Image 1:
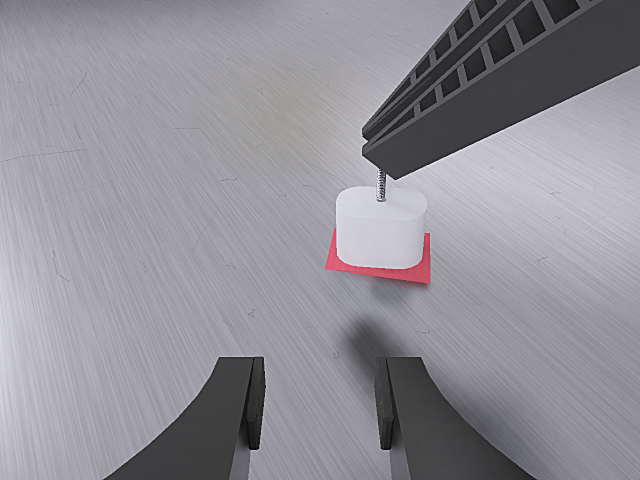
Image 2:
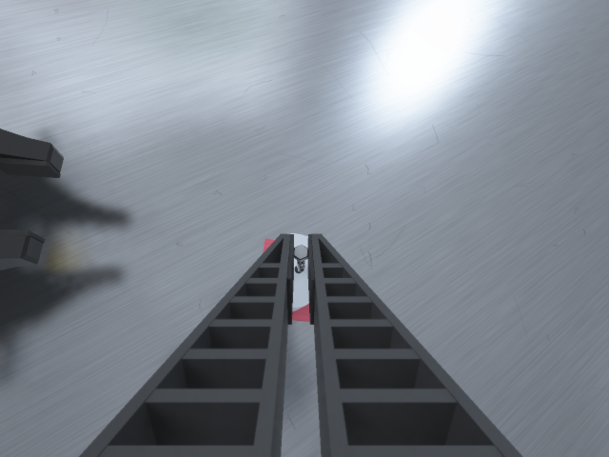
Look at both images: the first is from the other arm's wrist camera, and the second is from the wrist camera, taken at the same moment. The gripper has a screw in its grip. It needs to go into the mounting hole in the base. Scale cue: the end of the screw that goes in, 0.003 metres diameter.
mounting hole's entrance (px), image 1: (381, 199)
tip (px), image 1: (380, 197)
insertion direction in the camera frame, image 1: [0.03, 0.81, 0.58]
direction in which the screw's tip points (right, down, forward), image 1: [0.04, 0.69, 0.73]
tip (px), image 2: (300, 268)
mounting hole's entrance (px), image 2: (298, 269)
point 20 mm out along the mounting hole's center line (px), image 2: (309, 256)
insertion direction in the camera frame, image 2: [-0.19, 0.36, 0.91]
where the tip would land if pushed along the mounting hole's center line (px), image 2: (300, 268)
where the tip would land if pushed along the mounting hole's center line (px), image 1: (380, 198)

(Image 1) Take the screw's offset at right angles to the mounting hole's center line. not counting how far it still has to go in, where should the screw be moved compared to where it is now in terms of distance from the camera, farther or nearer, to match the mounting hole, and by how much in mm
nearer, 1 mm

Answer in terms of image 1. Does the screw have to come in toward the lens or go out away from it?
in

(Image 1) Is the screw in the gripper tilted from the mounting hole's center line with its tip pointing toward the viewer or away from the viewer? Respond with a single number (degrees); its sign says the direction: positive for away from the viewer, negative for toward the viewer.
11

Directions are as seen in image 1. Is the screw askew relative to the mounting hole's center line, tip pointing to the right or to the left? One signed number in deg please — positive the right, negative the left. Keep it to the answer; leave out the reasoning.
-1
